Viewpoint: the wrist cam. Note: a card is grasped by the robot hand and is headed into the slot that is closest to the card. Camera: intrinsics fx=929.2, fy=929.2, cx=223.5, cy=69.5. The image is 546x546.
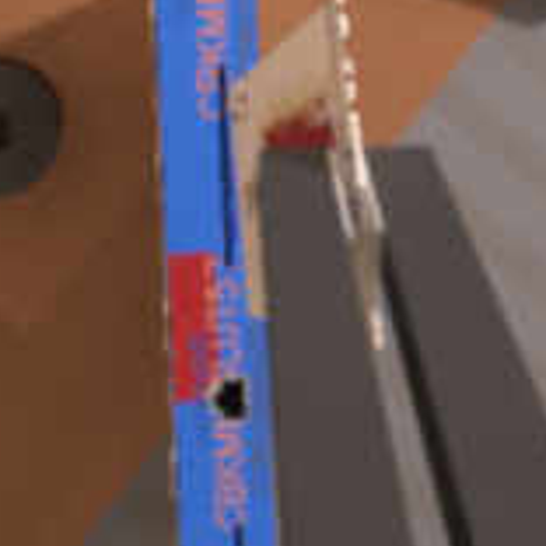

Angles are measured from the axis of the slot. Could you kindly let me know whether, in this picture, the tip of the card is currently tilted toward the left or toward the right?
The tip is tilted toward the left.
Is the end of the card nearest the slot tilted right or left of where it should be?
left
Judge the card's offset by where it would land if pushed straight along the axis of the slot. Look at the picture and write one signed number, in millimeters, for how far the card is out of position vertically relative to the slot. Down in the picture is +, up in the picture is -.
+2 mm
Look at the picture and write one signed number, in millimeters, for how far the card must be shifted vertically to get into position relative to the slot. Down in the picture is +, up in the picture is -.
-2 mm
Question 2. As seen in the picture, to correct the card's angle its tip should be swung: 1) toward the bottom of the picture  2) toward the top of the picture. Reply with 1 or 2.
2
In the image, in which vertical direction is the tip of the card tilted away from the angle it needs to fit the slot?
Down
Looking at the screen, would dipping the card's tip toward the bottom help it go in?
No
